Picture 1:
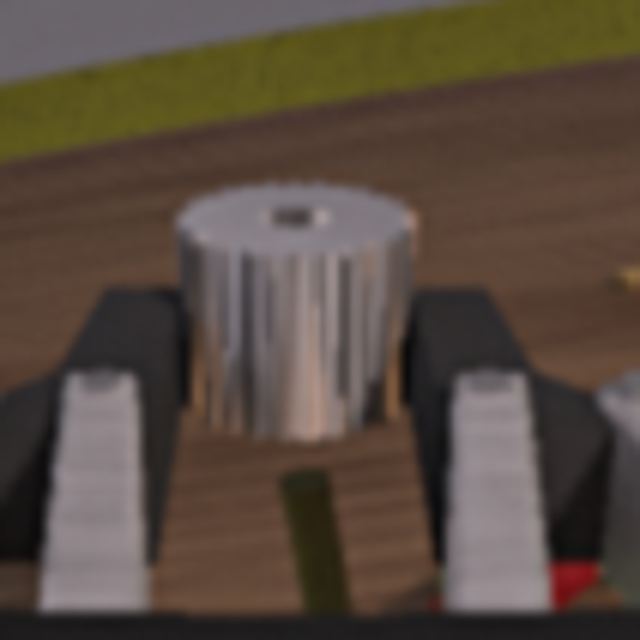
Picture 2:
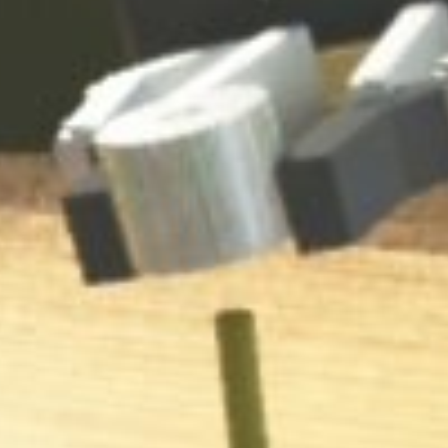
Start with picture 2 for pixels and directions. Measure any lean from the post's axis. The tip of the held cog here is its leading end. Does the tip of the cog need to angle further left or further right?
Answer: Further left
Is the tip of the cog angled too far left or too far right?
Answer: Too far right
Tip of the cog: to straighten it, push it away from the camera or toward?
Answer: Away
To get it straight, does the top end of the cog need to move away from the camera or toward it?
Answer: Toward
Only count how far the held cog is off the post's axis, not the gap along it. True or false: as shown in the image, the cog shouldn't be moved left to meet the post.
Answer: True
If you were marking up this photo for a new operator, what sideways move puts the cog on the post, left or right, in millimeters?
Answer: Right, 1.2 mm
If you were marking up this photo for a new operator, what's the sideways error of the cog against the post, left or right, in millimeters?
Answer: Left, 1.2 mm
